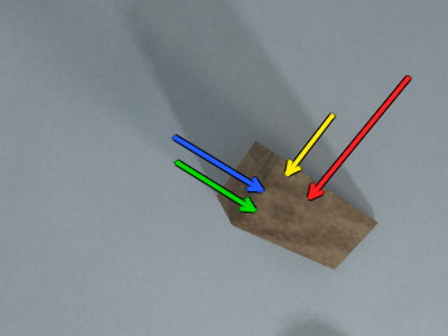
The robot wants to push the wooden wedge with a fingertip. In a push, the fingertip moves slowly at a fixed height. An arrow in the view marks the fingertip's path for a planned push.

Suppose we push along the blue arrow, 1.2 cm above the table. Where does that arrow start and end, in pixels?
From [175, 137] to [260, 189]

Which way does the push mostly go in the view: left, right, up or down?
right

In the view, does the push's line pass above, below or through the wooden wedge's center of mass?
Through it

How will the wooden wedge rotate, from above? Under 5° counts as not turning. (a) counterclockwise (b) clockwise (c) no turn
c
